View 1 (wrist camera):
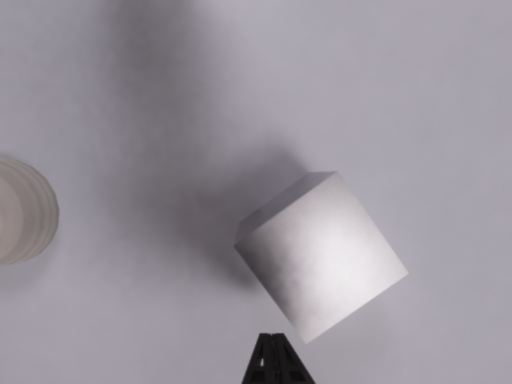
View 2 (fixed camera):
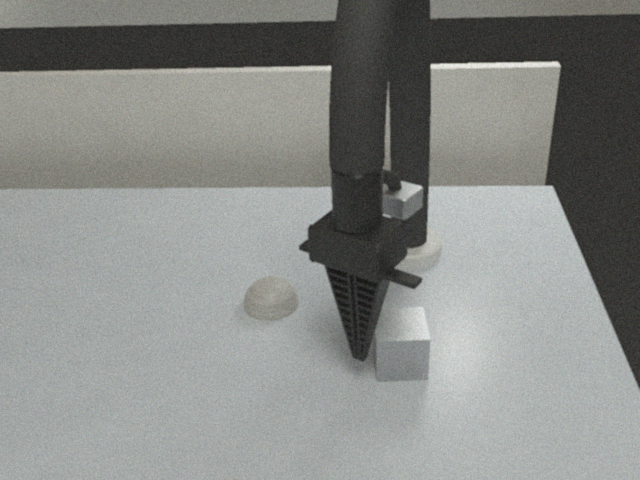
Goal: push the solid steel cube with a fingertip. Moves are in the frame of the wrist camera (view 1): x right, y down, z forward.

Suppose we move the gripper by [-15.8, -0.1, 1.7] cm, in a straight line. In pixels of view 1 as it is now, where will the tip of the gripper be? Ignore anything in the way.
[4, 321]

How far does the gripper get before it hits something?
All the way
